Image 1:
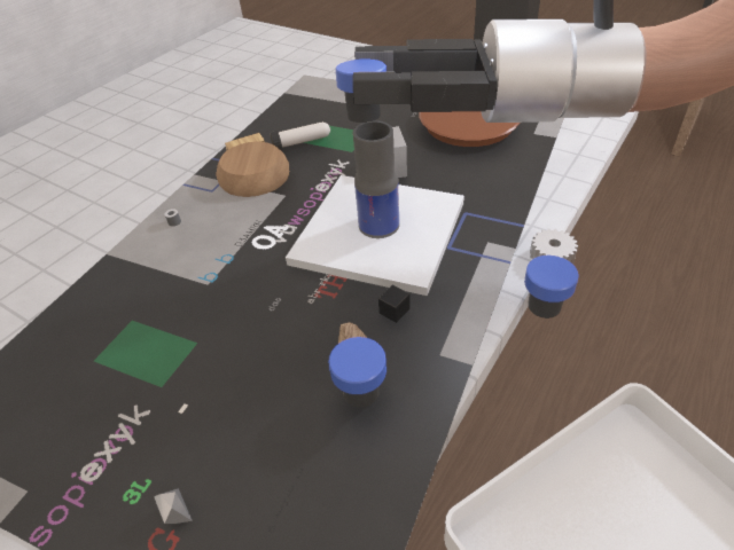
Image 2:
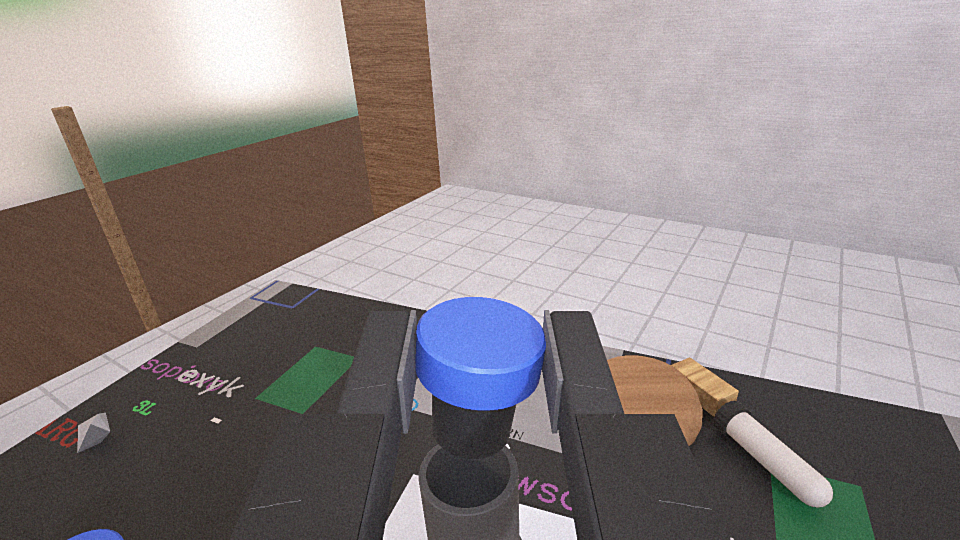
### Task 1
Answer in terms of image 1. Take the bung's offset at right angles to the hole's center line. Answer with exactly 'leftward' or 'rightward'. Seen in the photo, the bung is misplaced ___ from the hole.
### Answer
leftward

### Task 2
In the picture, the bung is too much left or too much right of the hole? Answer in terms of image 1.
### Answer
Too much left

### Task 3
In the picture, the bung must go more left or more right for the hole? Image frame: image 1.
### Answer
More right

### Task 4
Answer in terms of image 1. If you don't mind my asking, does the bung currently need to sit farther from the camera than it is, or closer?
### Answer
closer

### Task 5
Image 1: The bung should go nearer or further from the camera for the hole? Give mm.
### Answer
Nearer, 1.9 mm.

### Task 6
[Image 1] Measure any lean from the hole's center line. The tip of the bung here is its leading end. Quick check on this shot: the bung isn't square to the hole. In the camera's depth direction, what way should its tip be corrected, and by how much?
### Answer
Away from the camera, 8°

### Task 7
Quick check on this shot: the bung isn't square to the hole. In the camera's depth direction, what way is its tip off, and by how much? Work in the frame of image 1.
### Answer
Toward the camera, 8°

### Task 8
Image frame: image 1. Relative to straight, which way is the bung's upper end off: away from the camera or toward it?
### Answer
Its upper end is off away from the camera.
